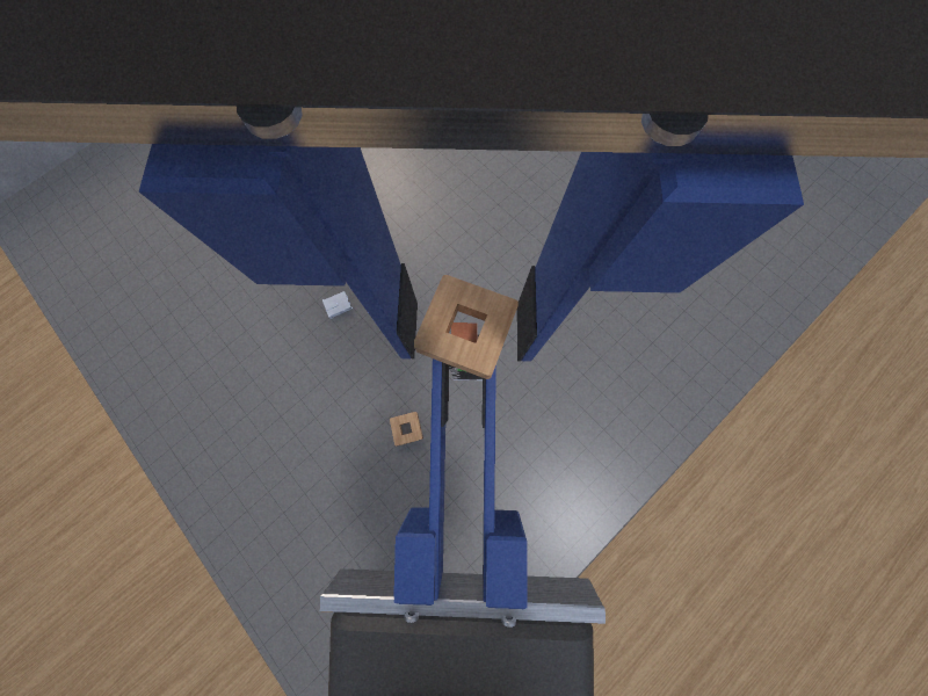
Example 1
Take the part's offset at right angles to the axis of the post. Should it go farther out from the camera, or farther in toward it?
Farther in toward the camera, 0.8 mm.
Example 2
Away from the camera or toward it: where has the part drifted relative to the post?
Away from it
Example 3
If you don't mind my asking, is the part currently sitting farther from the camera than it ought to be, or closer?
farther
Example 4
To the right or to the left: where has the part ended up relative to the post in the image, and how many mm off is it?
To the right, 1.2 mm
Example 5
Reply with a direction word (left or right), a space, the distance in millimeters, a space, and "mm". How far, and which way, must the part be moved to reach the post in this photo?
left 1.2 mm
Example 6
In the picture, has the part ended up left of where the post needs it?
No
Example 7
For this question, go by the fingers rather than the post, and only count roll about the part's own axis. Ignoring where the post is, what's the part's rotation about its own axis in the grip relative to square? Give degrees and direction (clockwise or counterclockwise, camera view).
20.1° clockwise
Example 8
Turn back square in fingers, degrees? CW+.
-20.1°
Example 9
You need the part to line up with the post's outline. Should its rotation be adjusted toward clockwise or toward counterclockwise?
It should be adjusted toward counterclockwise.
